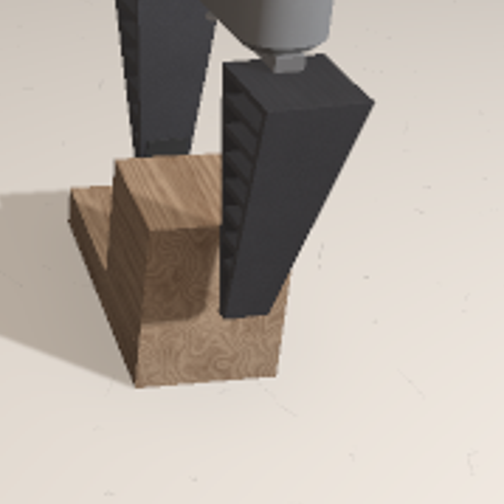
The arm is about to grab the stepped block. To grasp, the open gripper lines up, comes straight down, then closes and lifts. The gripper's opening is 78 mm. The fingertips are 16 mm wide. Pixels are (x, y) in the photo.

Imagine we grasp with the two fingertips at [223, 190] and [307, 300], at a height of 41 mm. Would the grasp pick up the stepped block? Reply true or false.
true
